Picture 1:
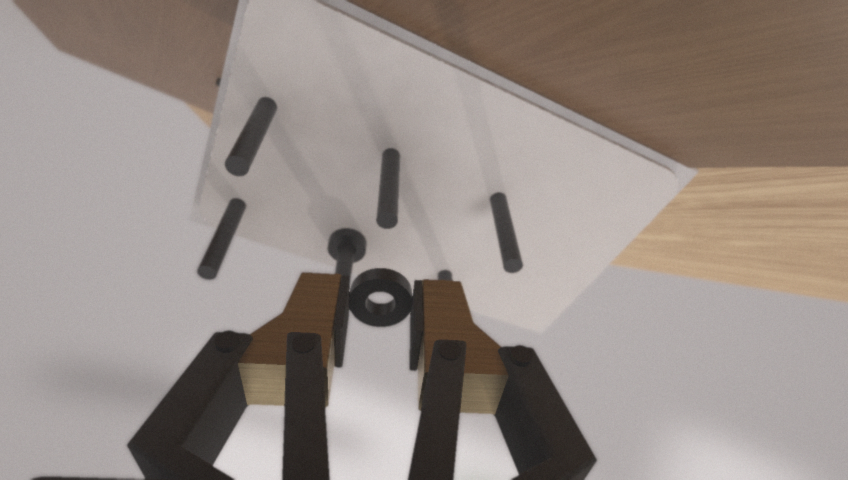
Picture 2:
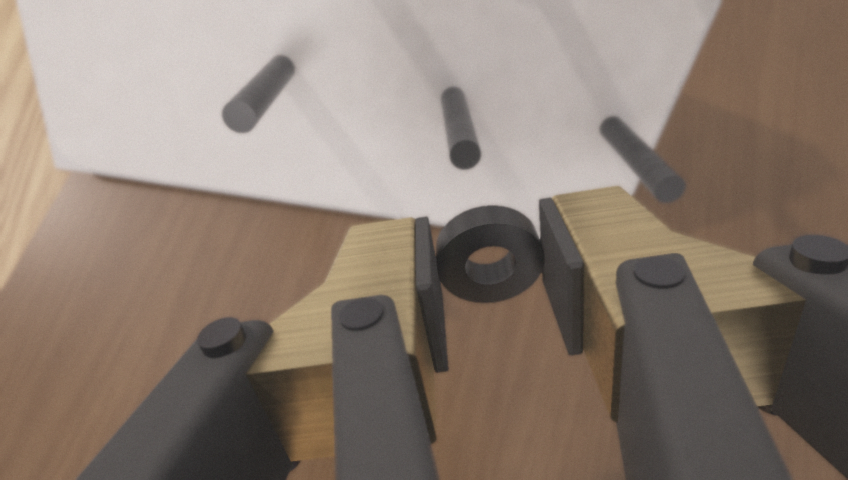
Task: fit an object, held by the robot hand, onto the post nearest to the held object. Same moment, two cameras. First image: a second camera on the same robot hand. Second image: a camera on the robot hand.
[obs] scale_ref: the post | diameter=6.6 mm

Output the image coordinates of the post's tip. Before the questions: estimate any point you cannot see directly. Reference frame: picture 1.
[387, 220]
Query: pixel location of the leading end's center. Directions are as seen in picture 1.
[381, 291]
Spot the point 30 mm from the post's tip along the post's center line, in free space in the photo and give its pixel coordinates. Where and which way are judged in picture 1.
[382, 292]
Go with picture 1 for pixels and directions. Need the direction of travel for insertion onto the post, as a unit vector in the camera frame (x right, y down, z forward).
[-0.02, -0.65, 0.76]
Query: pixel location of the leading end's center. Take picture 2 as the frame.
[486, 245]
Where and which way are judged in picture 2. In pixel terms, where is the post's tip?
[465, 155]
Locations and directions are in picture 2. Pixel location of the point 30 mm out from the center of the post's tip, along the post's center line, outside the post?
[482, 232]
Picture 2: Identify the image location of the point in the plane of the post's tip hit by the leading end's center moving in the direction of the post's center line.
[467, 161]
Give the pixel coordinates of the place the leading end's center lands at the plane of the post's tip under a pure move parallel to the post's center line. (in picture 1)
[386, 216]
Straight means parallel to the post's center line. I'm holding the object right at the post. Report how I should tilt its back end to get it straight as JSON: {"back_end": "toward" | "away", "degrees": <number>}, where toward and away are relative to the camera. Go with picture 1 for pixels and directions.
{"back_end": "away", "degrees": 7}
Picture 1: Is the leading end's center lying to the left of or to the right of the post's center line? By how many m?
0.0003 m left
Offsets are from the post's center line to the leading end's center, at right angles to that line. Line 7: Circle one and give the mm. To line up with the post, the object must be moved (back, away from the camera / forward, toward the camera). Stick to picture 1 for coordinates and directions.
Back, away from the camera, 1.5 mm
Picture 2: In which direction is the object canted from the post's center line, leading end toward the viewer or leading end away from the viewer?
Toward
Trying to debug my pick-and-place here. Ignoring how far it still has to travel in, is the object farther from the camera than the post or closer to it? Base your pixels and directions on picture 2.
Farther
